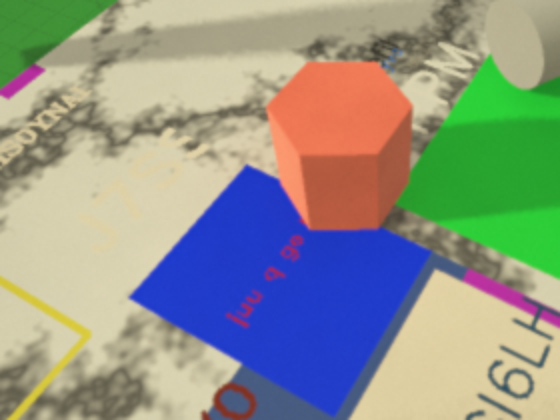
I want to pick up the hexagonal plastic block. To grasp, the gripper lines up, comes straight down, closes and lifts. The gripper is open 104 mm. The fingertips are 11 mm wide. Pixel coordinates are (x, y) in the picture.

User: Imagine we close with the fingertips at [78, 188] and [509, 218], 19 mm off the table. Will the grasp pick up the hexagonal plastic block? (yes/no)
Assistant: no
